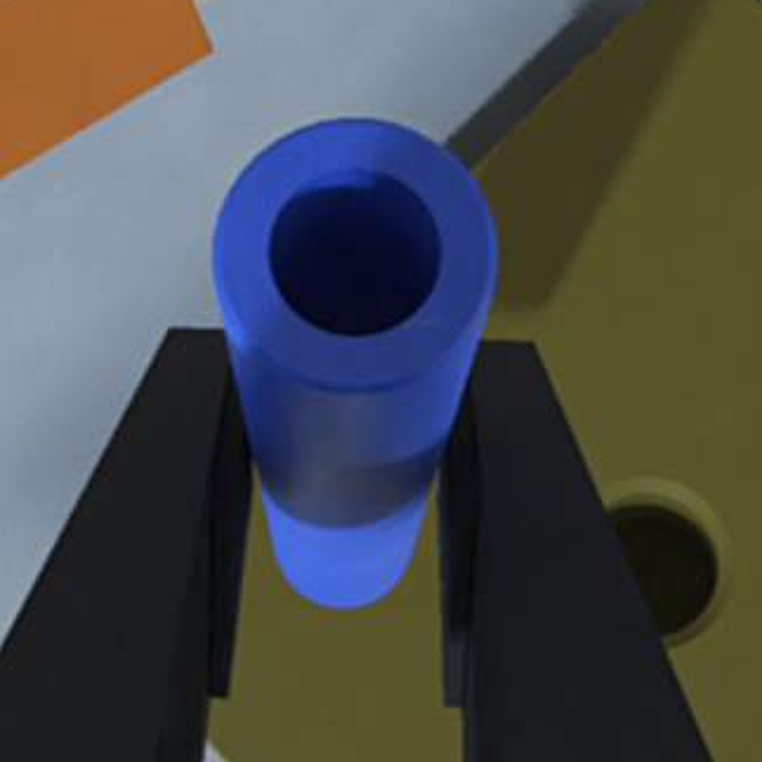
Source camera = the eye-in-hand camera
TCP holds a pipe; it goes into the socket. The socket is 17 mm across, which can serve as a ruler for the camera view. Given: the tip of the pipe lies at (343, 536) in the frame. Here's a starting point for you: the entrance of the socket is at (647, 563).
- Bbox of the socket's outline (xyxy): [576, 491, 718, 636]
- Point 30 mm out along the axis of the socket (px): (644, 533)
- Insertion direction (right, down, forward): [0.13, 0.31, 0.94]
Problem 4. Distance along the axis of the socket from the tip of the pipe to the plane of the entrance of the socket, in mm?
Unclear from nearly end-on: probably 21 to 48 mm. A side view would help.
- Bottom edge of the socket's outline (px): (650, 636)
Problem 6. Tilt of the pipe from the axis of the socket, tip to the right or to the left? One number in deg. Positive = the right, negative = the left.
-9
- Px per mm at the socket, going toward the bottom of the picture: 8.6
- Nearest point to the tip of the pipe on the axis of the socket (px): (644, 538)
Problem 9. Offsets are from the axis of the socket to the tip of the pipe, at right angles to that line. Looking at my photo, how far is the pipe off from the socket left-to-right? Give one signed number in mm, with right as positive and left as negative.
-33 mm
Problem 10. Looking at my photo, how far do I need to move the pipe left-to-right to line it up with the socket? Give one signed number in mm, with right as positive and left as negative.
+33 mm
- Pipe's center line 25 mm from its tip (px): (344, 506)
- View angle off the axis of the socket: 6 degrees
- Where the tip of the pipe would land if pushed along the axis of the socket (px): (374, 561)
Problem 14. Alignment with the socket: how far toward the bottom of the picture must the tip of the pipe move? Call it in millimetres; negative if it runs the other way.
1
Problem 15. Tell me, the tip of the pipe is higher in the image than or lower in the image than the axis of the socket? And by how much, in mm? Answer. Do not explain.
1 mm higher
